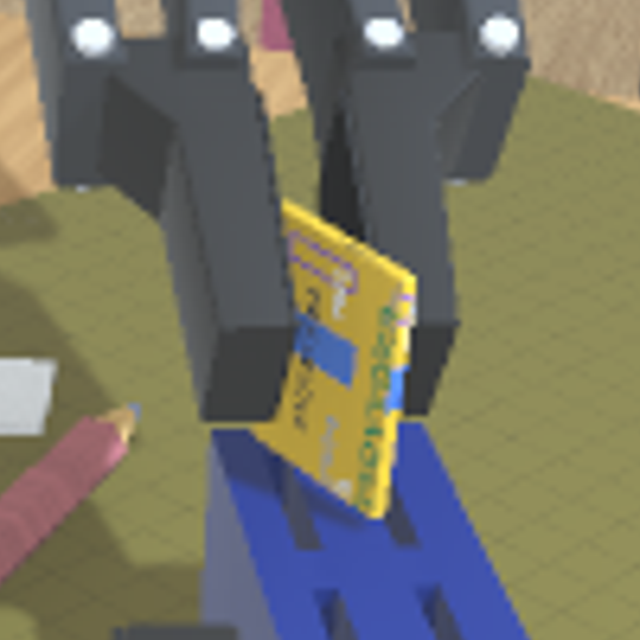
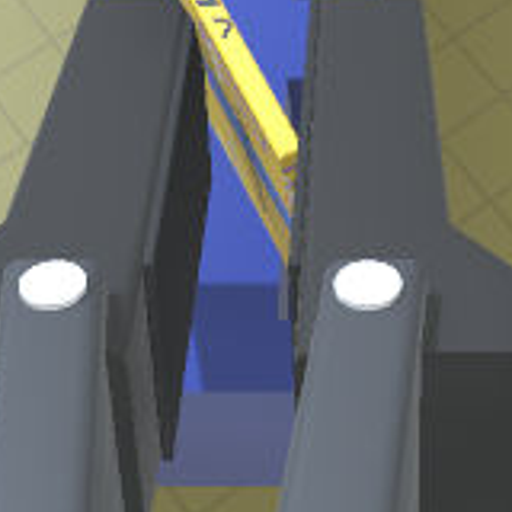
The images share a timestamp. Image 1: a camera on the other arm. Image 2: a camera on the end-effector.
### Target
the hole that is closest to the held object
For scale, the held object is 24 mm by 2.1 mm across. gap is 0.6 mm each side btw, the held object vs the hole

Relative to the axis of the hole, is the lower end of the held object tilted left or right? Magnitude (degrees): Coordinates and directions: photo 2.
right, 1°

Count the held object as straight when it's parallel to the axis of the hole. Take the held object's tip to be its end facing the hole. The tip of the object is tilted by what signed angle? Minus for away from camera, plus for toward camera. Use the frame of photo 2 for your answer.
+2°

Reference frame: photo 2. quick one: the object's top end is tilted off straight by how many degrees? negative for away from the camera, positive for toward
-2°

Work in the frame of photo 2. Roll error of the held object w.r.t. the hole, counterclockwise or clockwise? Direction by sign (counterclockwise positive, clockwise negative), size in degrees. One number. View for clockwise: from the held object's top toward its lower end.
28

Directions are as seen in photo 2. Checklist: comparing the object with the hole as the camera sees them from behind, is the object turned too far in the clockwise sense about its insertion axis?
No

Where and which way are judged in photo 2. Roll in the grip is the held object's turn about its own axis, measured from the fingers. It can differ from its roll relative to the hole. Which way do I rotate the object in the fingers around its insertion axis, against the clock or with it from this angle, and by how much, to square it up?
With the clock, 28°

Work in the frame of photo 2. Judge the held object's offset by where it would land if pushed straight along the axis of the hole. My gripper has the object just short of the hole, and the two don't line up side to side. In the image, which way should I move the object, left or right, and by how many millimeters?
Right, 3.5 mm

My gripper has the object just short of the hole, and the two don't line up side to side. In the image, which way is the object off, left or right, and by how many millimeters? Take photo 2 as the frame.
Left, 3.5 mm
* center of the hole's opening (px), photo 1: (292, 499)
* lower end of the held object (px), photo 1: (317, 475)
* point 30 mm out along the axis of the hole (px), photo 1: (308, 277)
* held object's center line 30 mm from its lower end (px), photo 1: (342, 255)
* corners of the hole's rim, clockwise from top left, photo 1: (262, 452), (287, 451), (323, 549), (297, 550)
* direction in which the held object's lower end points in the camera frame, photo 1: [-0.07, 0.81, 0.58]
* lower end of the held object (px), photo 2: (262, 198)
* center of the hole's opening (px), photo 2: (299, 195)
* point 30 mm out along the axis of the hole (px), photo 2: (280, 56)
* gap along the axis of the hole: 2.5 mm
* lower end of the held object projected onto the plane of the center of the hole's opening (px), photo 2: (264, 208)
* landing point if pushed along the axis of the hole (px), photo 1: (315, 493)
